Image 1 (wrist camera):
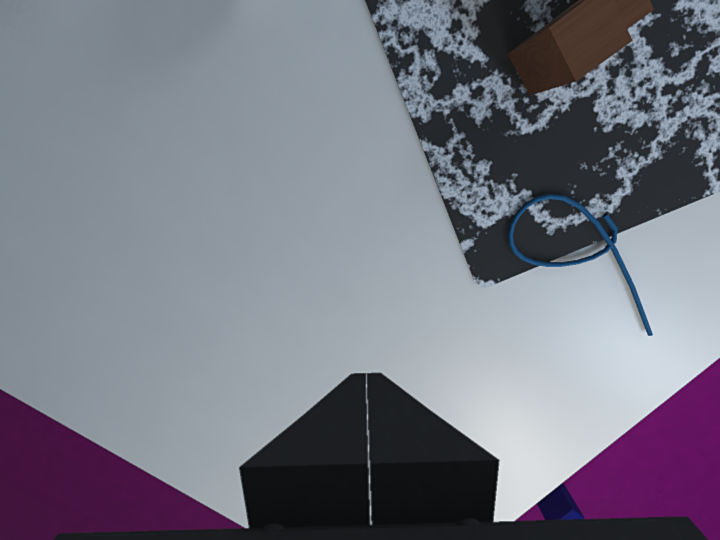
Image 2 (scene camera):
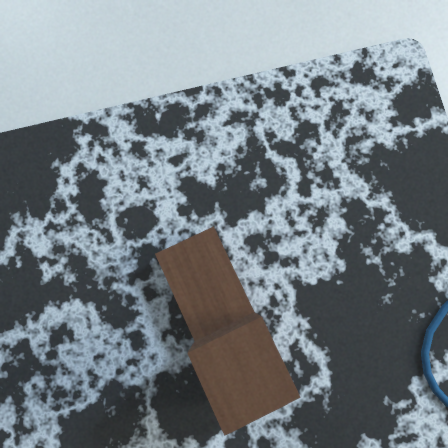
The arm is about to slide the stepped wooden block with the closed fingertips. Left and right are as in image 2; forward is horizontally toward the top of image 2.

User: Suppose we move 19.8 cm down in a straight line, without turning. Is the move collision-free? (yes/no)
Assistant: yes
